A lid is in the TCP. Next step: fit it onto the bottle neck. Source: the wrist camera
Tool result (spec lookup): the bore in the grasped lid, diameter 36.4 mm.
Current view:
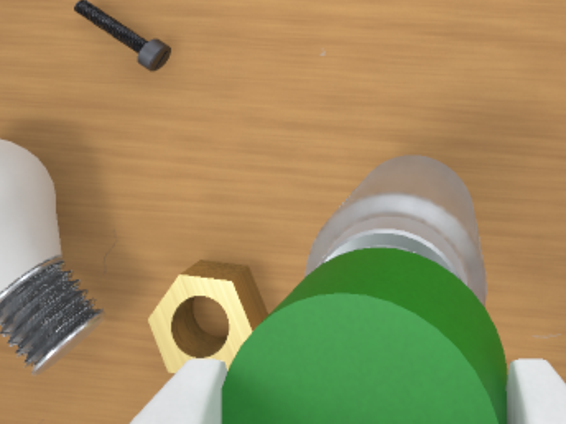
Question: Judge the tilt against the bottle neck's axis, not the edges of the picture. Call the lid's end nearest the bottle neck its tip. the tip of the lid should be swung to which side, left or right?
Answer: left

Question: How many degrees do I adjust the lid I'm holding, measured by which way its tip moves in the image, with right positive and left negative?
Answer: -6°

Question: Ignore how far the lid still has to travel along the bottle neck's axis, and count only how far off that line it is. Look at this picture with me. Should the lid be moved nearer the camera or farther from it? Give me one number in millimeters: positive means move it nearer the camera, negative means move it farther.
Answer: -2.4 mm

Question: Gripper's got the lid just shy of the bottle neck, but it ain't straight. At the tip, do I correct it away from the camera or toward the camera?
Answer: Away

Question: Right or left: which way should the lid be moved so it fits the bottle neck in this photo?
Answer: left

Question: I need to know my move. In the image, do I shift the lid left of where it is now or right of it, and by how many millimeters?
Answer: Left of it, 2.5 mm

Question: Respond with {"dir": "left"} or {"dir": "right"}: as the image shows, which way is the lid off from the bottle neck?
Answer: {"dir": "right"}
